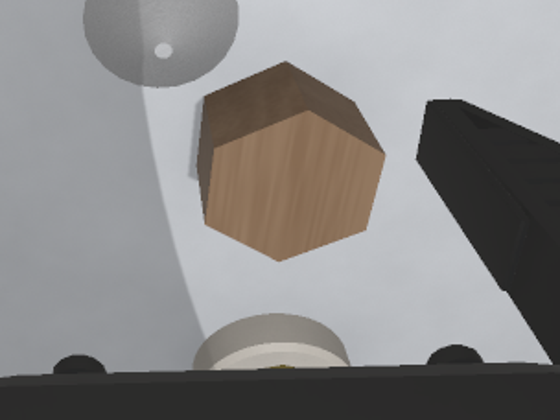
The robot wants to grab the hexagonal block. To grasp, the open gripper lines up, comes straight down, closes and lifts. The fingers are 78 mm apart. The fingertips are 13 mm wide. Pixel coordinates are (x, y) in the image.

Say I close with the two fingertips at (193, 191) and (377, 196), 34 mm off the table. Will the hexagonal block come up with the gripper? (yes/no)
yes
